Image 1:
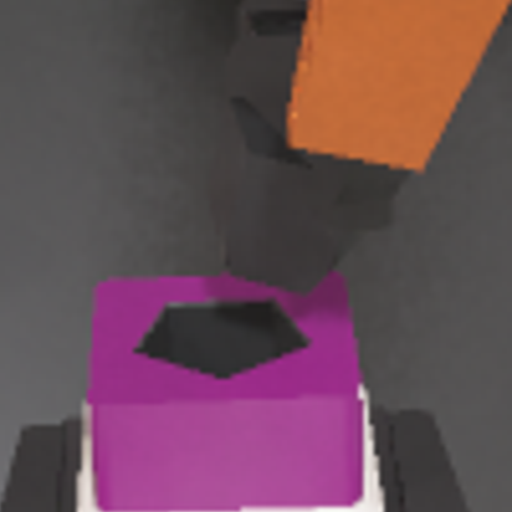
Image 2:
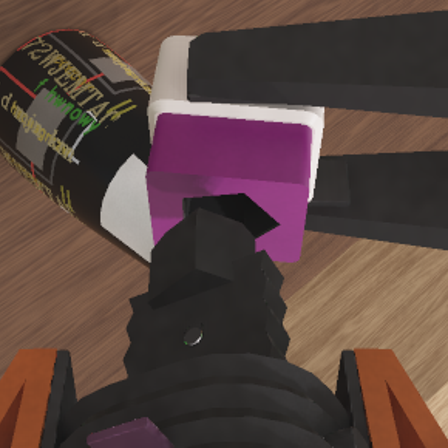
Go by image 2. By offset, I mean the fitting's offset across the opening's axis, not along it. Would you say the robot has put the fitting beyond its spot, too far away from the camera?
No
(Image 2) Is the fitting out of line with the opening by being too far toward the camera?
Yes
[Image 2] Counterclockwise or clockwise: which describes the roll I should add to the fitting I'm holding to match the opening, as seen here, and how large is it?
Clockwise, 27.9°.
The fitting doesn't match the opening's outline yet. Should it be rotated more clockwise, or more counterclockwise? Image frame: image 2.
It should be rotated more clockwise.
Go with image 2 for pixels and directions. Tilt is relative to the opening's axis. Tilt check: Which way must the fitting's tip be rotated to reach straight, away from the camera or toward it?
The tip must be rotated 15.1° toward the camera.
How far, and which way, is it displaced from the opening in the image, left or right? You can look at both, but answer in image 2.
2 mm left
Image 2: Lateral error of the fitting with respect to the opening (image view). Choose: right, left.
Left
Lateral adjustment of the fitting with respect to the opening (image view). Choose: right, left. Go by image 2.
Right
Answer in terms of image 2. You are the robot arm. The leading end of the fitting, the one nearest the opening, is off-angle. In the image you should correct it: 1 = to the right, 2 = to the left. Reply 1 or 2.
1
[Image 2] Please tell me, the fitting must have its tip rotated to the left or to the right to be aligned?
To the right.
